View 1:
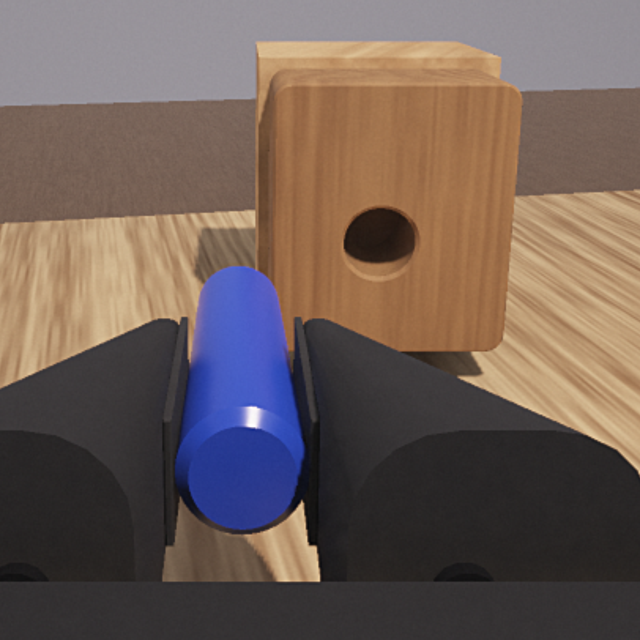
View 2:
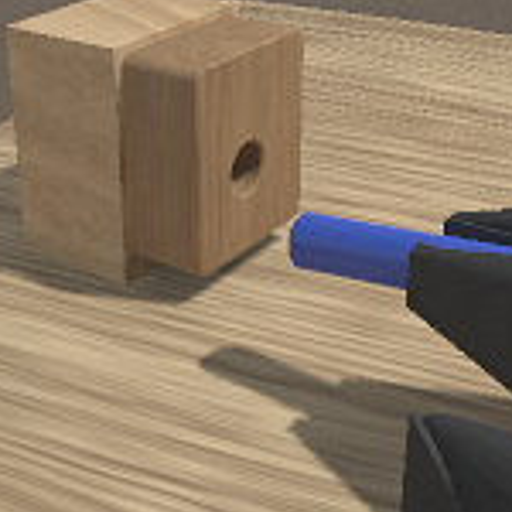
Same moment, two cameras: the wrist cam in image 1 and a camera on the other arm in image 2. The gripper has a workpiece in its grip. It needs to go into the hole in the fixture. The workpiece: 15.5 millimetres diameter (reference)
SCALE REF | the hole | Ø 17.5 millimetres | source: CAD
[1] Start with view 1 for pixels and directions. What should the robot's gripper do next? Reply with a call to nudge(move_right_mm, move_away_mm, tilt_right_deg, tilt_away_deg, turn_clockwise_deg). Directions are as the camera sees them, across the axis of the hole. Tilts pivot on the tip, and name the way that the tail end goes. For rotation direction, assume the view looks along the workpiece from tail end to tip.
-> nudge(32.6, 10.2, -2, 6, 0)
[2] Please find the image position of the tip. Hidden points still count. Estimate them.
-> (238, 303)
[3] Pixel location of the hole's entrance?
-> (380, 243)
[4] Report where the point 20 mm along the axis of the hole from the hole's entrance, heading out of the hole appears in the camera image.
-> (395, 273)
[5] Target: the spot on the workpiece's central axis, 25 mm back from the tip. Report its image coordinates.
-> (239, 346)
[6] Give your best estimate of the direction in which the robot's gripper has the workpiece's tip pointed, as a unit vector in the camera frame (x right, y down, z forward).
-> [-0.01, -0.12, 0.99]
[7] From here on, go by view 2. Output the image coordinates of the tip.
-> (299, 239)
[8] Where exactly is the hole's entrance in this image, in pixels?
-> (248, 169)
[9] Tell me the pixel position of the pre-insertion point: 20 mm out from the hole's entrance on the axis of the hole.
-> (302, 184)
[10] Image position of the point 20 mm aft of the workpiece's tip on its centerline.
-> (364, 251)
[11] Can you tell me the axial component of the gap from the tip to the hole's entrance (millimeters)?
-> 41
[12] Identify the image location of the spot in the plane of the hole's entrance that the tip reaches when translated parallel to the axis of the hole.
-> (181, 202)
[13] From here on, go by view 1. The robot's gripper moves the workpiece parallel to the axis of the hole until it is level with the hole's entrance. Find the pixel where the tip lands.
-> (238, 236)
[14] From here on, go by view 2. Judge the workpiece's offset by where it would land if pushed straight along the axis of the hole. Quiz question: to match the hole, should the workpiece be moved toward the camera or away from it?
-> Away from it
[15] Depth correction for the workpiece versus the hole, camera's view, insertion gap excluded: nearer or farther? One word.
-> farther
